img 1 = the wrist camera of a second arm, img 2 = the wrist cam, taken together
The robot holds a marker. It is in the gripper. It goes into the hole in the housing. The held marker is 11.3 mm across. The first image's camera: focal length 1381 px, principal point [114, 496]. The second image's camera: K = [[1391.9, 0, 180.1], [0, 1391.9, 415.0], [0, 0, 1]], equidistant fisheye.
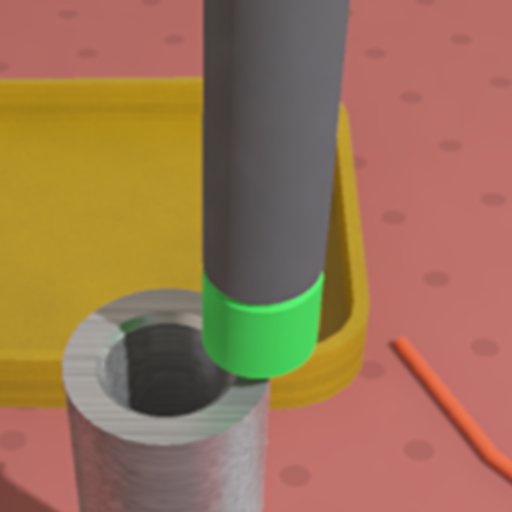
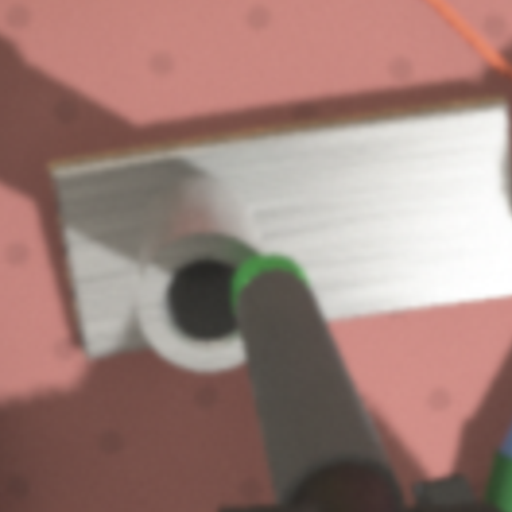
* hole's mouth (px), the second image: [208, 302]
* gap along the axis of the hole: 2.1 mm
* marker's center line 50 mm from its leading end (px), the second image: [304, 394]
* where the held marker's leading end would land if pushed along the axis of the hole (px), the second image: [269, 286]
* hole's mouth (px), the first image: [166, 363]
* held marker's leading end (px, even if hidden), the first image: [258, 342]

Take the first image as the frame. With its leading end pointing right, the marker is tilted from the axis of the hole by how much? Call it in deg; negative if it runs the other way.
0
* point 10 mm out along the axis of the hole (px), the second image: [210, 319]
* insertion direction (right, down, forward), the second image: [-0.01, -0.32, 0.95]
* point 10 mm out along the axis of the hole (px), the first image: [164, 292]
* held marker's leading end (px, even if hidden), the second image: [270, 289]
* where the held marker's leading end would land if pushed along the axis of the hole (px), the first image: [258, 356]
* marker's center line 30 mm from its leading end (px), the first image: [271, 91]

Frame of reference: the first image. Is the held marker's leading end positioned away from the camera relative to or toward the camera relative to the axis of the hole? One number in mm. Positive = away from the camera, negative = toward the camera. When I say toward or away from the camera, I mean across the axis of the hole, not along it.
+1.0

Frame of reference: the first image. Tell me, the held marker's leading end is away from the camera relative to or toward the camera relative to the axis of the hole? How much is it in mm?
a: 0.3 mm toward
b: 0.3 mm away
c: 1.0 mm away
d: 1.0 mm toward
c

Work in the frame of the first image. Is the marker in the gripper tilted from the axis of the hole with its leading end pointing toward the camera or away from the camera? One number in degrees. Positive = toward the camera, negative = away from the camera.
0

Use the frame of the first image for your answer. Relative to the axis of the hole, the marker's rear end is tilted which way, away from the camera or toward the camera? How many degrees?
0 deg
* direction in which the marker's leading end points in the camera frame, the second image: [-0.02, -0.32, 0.95]
